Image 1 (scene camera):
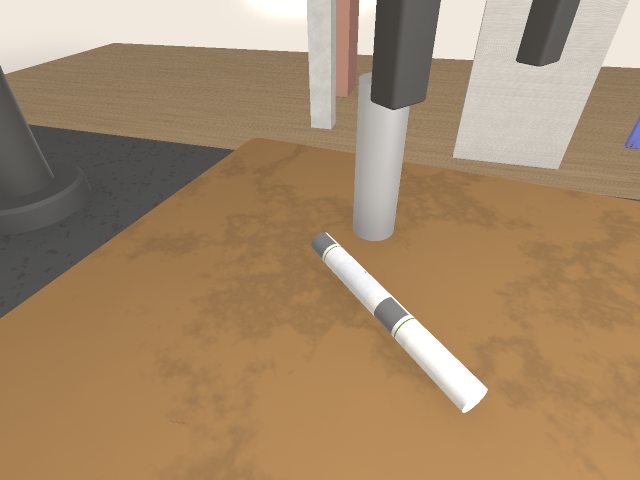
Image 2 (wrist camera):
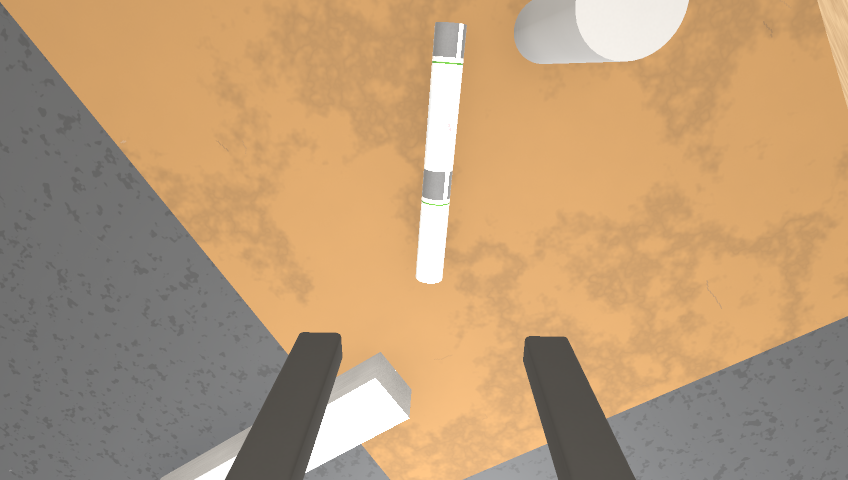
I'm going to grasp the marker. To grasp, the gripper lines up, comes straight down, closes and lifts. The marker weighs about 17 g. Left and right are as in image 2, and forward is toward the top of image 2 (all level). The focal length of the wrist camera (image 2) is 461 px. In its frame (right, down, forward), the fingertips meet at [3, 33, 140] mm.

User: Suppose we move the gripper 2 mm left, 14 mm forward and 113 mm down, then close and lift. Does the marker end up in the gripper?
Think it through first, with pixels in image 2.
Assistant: Open fingertips: [377, 201] and [482, 202]
Their height above the table: 30 mm
Way in: clear.
Between the pads: nothing. They close 13 mm short of it.
Answer: No.
